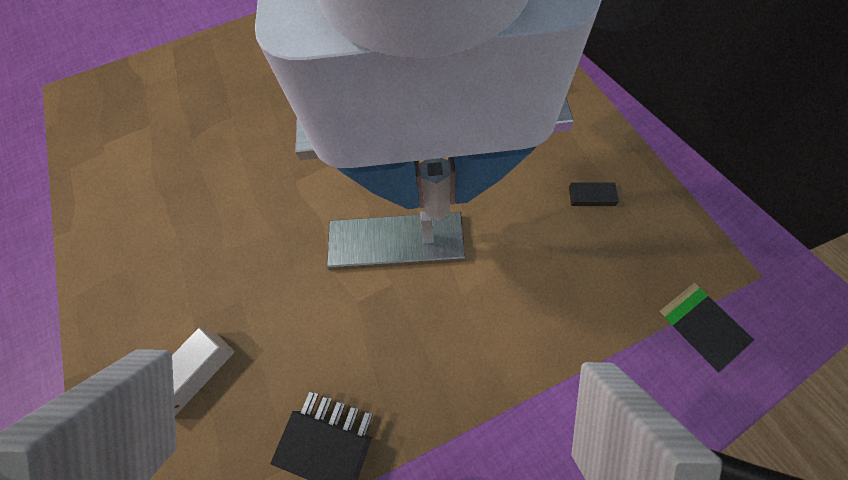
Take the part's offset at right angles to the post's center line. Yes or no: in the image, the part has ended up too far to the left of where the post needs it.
No
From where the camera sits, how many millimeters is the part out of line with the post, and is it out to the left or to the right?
6.4 mm, to the right
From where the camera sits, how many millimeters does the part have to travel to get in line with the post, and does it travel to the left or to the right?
6.4 mm, to the left
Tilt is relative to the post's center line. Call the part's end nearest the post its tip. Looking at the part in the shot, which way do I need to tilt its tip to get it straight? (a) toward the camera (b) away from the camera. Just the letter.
a
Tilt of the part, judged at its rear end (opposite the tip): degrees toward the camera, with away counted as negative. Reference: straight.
2°
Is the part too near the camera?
No
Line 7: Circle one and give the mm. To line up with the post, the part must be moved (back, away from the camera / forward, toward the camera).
Forward, toward the camera, 1.5 mm
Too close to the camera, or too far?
Too far.
